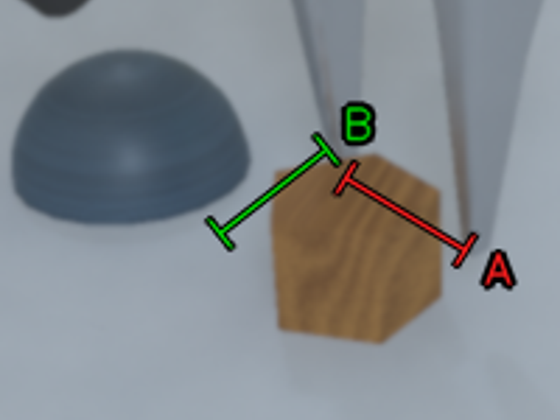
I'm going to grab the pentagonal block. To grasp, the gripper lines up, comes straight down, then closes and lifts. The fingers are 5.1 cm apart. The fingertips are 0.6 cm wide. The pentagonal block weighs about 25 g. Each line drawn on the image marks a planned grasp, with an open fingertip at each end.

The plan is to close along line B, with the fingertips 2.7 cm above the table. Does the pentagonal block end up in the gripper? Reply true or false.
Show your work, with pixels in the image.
Open fingertips: [220, 233] and [326, 149]
Way in: clear.
The fingers overlap it by 0.4 cm from their tips.
They meet a corner or a slope.
That's too steep for friction to hold.
Answer: false
